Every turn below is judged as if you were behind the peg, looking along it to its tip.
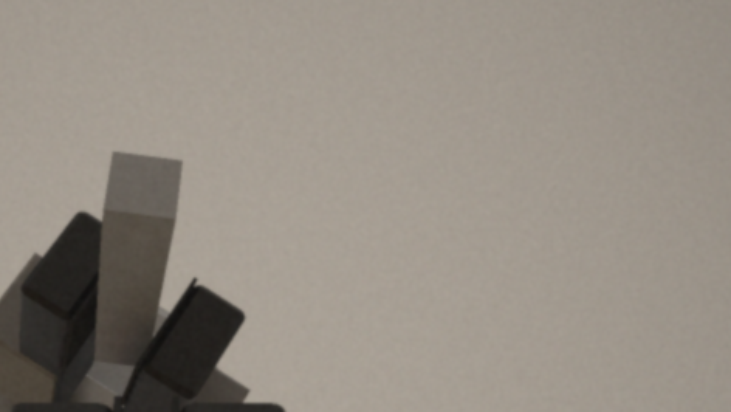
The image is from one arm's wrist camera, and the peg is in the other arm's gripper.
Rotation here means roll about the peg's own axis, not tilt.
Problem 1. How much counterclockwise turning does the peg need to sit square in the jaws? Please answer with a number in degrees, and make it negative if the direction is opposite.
25
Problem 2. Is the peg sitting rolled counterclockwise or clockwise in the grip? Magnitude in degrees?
clockwise, 25 degrees
